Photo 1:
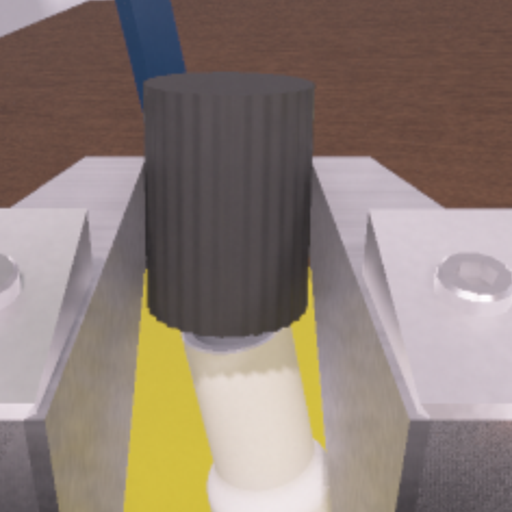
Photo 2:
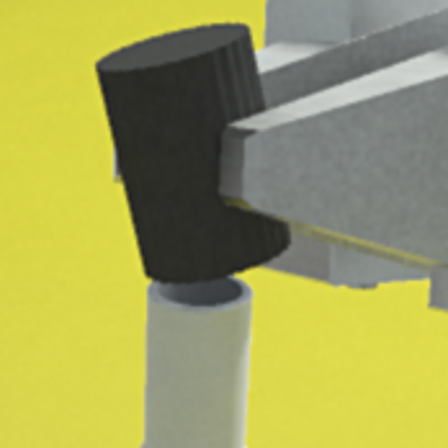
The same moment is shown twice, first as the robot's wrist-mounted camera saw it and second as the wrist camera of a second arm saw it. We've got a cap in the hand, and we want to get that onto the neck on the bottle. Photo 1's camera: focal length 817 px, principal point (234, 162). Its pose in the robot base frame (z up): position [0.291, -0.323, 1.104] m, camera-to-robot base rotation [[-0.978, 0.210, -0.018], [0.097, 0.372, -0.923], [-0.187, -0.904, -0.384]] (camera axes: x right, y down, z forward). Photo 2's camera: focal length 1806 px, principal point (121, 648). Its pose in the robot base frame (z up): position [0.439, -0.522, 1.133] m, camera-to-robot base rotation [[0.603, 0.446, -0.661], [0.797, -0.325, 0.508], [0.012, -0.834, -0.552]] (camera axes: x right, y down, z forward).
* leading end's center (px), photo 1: (227, 302)
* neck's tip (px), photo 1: (233, 318)
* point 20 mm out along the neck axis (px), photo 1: (196, 151)
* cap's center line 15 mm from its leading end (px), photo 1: (228, 163)
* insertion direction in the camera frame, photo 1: [0.19, 0.90, 0.38]
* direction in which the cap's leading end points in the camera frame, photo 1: [-0.01, 0.97, 0.23]
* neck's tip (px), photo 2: (199, 289)
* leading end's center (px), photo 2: (217, 256)
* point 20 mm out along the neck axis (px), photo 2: (206, 110)
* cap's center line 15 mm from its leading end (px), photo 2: (188, 122)
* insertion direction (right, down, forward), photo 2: [-0.01, 0.83, 0.55]
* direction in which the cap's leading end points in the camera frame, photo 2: [0.23, 0.85, 0.47]
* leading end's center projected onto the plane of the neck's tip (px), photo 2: (216, 285)
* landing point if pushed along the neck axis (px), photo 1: (233, 330)
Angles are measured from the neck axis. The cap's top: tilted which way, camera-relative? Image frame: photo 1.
Away from the camera.
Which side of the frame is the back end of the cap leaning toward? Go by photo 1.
Right
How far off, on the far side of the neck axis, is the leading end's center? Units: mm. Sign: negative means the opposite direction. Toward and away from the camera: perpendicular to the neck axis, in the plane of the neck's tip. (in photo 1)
-2.1
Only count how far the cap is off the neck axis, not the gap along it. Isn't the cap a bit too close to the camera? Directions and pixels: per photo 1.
Yes
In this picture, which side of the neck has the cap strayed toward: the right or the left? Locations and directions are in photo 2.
It has strayed toward the right.
